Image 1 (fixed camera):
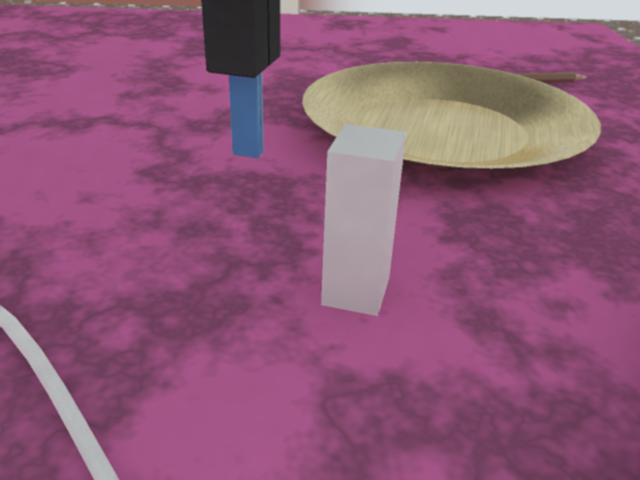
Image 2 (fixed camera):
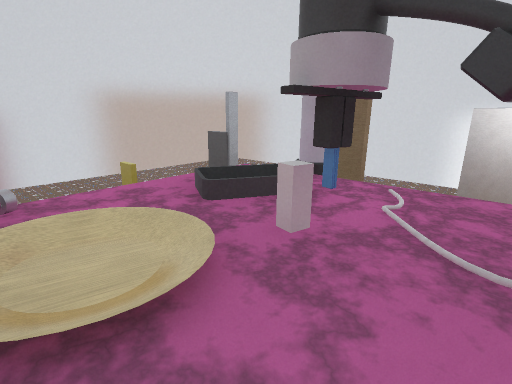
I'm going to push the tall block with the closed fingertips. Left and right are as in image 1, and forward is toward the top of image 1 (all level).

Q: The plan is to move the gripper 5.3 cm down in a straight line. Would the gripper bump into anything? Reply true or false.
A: false
